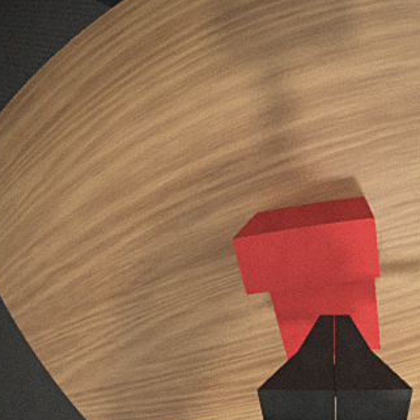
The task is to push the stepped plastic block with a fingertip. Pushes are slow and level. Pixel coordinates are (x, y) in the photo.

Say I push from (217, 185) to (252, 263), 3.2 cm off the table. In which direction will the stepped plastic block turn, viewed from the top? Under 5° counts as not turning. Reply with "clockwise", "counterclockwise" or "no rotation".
counterclockwise
